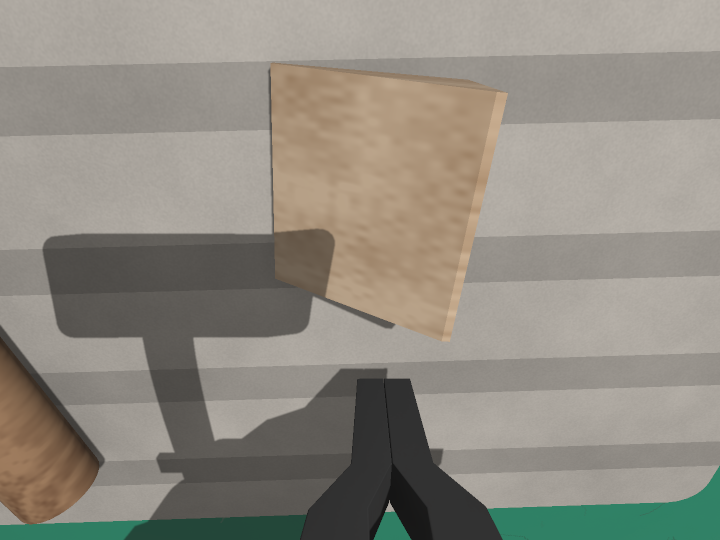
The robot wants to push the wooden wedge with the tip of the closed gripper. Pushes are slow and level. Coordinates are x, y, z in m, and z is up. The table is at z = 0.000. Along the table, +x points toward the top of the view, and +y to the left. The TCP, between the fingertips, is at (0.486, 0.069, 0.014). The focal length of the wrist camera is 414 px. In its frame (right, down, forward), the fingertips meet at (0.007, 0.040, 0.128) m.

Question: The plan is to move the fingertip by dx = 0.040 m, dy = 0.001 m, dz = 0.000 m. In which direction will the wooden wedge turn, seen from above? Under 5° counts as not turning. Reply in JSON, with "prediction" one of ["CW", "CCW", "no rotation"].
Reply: {"prediction": "no rotation"}

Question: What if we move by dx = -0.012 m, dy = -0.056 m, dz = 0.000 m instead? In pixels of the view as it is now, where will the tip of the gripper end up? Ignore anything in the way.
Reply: (552, 422)

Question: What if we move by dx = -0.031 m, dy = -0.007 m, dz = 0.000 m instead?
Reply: (400, 462)

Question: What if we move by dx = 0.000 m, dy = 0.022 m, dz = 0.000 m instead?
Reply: (312, 399)

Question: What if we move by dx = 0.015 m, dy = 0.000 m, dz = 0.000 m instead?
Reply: (384, 361)

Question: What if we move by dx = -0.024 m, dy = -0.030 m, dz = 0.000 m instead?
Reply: (468, 448)

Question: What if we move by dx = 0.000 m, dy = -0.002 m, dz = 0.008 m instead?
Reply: (392, 419)
